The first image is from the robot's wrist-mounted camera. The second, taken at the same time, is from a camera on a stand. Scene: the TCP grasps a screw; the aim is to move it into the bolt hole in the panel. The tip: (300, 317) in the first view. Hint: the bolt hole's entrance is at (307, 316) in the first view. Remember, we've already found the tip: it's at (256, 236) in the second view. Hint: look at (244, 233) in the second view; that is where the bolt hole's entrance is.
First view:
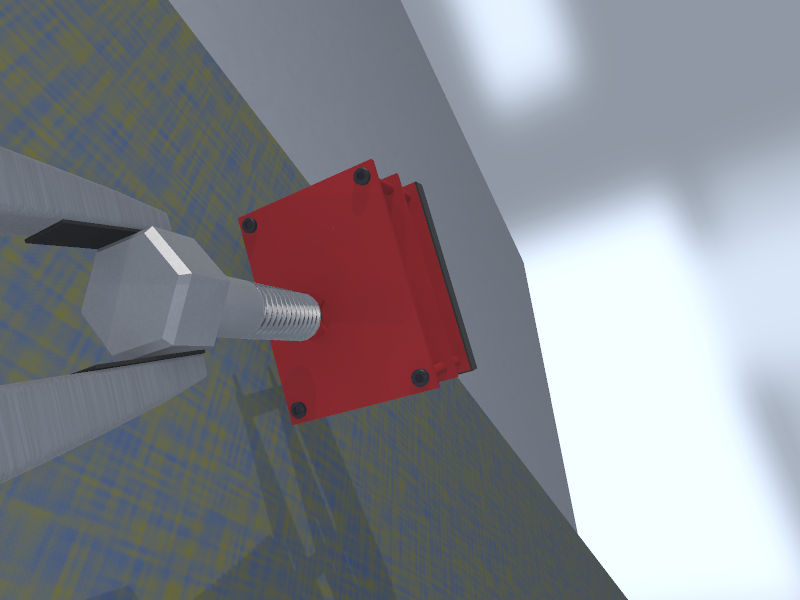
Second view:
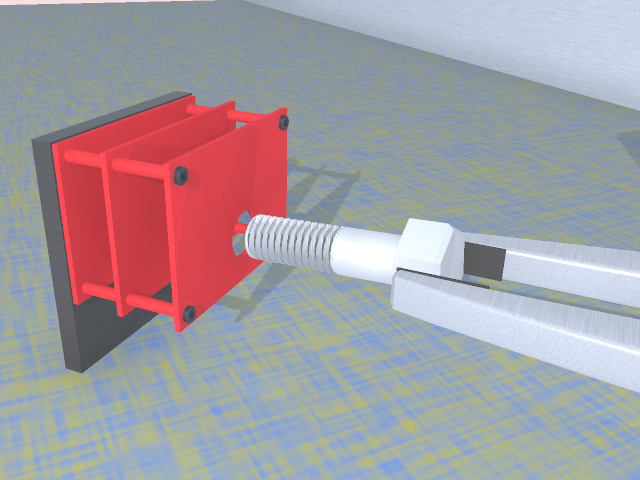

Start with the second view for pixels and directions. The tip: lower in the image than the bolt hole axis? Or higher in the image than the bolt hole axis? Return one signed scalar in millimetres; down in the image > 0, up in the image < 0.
-0.1
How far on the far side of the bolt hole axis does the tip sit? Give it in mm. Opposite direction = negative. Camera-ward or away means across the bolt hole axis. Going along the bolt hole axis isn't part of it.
-0.1
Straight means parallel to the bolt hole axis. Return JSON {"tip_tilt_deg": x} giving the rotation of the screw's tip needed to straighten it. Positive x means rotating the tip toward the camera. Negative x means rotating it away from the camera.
{"tip_tilt_deg": 7}
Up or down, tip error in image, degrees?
Down 2°
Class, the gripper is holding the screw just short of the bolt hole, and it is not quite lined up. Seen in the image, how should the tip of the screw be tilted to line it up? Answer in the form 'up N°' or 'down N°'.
up 2°
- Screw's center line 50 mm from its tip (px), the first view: (222, 306)
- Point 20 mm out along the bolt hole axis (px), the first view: (280, 318)
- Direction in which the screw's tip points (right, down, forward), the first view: [0.32, 0.10, 0.94]
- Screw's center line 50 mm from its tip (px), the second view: (362, 254)
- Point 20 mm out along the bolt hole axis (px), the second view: (286, 242)
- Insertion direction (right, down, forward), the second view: [-0.92, -0.19, 0.35]
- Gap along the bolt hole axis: 6.0 mm
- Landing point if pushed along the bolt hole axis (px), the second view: (244, 233)
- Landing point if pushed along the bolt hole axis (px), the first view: (308, 316)
